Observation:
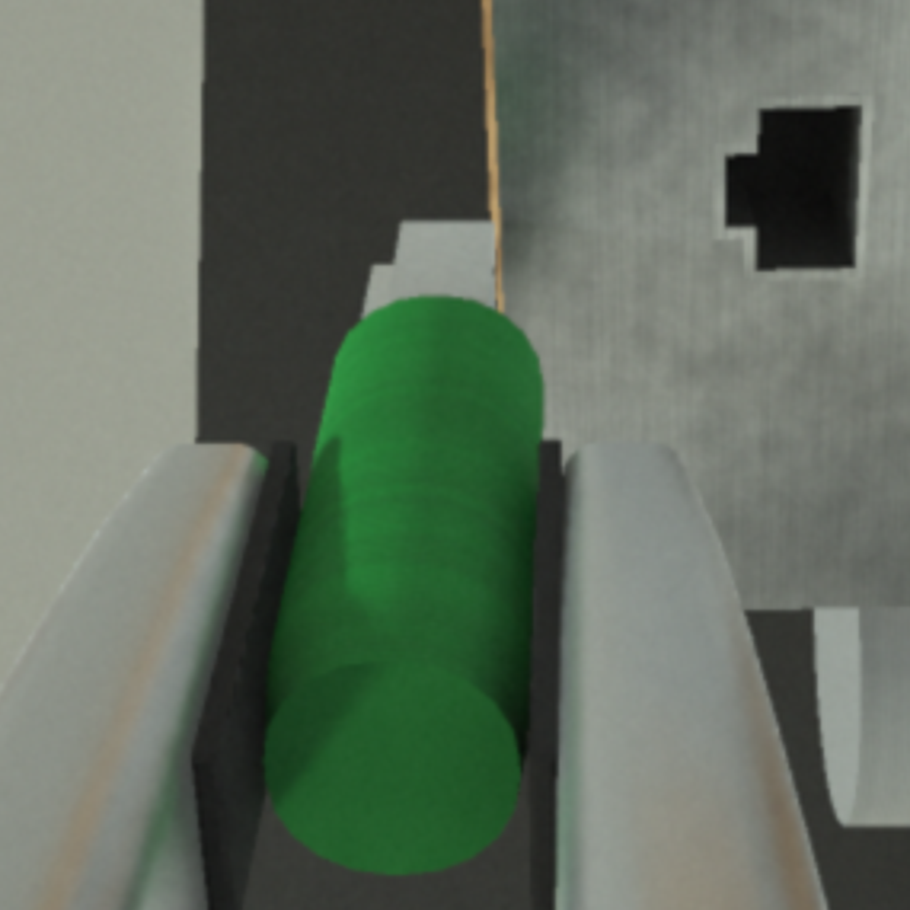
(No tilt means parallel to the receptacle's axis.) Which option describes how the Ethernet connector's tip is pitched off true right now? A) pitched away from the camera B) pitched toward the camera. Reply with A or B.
B
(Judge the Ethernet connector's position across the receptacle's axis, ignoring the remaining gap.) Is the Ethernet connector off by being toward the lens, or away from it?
Away from the lens, 5 mm.
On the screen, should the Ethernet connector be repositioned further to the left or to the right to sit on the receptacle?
It should be repositioned further to the right.
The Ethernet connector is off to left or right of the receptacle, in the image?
Left
